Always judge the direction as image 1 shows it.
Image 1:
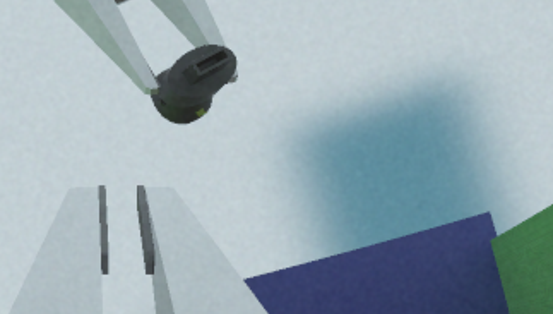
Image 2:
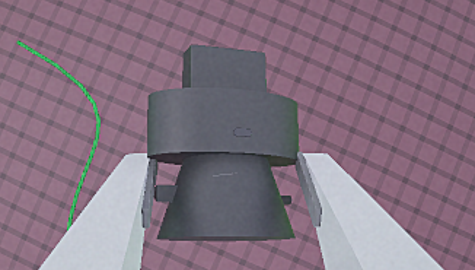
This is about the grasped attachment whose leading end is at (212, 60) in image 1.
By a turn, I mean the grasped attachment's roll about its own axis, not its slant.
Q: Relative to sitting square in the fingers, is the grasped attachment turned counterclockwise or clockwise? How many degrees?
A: 18° counterclockwise
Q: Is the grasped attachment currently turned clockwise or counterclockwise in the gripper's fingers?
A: Counterclockwise
